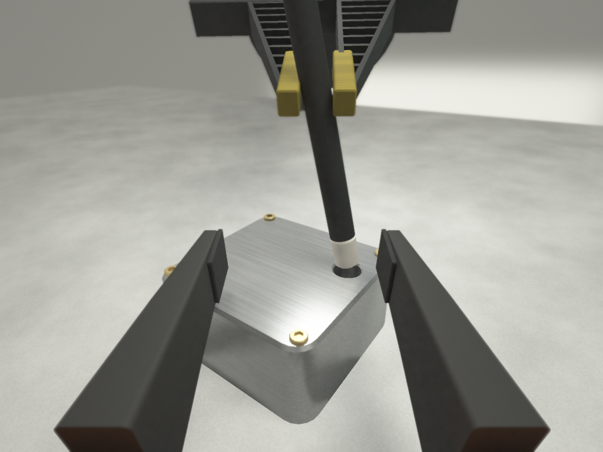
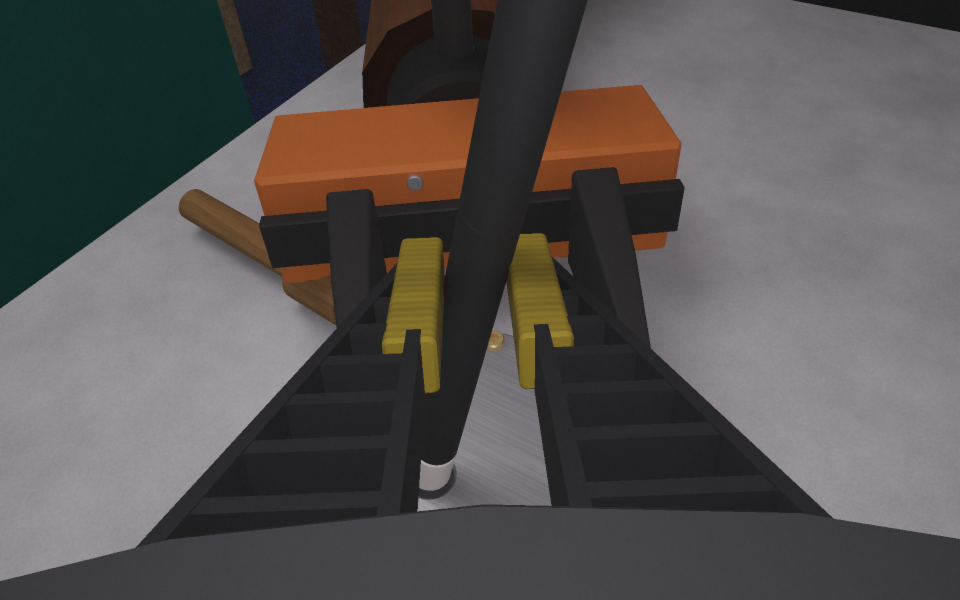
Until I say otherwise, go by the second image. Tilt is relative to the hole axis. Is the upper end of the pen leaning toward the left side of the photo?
No

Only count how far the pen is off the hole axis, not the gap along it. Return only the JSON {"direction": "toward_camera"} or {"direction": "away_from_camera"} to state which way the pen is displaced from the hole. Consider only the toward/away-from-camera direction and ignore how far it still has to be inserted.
{"direction": "toward_camera"}

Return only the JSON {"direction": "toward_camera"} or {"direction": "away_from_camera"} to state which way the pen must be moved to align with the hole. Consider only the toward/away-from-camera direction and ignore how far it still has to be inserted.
{"direction": "away_from_camera"}
